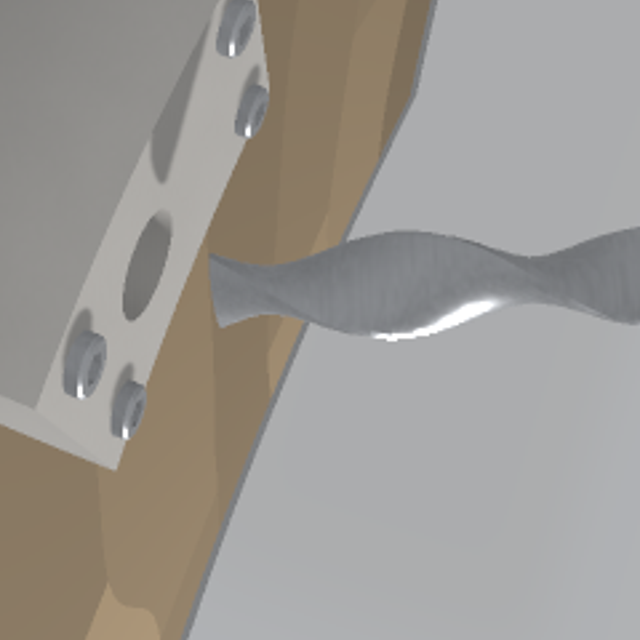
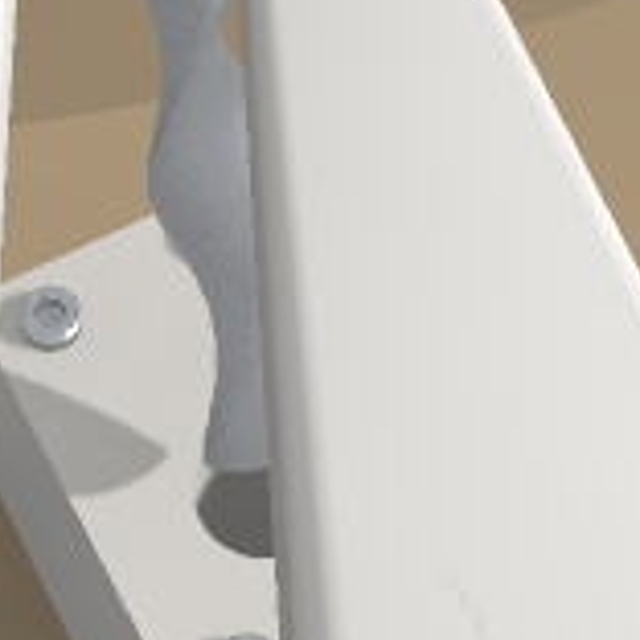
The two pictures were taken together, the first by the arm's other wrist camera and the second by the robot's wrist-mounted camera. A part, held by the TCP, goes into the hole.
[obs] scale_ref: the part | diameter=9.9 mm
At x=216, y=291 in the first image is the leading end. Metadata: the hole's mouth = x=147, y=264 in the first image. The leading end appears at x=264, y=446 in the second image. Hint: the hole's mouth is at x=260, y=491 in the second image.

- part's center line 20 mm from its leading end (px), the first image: x=429, y=283
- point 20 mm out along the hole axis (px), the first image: x=345, y=336
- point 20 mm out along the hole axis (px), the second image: x=273, y=353
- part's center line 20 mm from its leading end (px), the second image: x=224, y=231
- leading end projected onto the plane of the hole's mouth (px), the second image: x=260, y=492
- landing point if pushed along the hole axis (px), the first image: x=147, y=265

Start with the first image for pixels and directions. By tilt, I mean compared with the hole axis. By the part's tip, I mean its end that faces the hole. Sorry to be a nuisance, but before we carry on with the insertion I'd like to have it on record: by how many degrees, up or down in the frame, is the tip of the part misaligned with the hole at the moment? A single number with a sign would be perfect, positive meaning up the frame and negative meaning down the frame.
-21°

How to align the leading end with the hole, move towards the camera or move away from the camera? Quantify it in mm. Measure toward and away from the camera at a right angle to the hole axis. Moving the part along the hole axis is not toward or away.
0.1 mm away

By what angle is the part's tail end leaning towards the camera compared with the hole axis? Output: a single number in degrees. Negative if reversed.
-5

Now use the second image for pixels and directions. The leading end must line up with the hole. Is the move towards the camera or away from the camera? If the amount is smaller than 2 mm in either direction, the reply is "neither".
neither
